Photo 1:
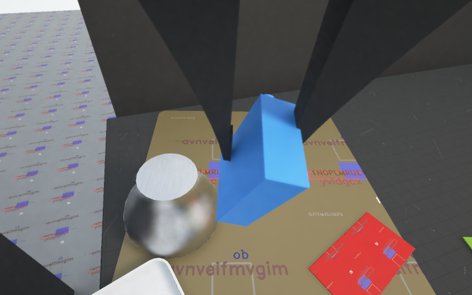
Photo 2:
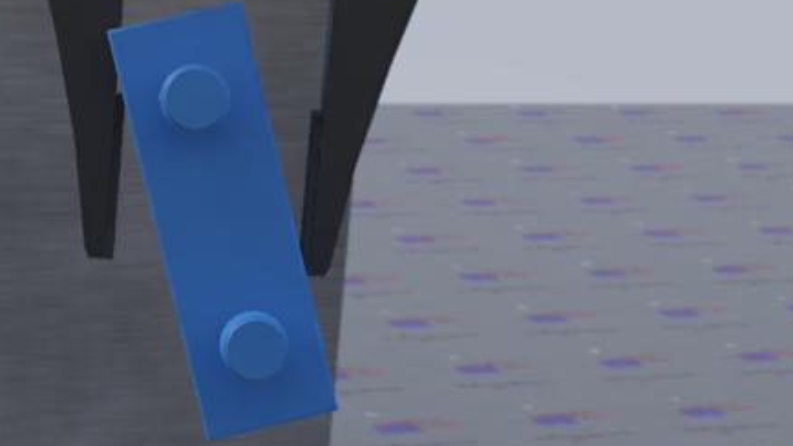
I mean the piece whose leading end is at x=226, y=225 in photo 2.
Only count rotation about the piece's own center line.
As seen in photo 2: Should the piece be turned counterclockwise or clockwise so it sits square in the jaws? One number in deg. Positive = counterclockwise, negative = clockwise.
-18

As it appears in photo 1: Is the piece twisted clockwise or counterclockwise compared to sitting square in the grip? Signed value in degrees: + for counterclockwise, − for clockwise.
-18

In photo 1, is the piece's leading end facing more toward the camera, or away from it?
Away
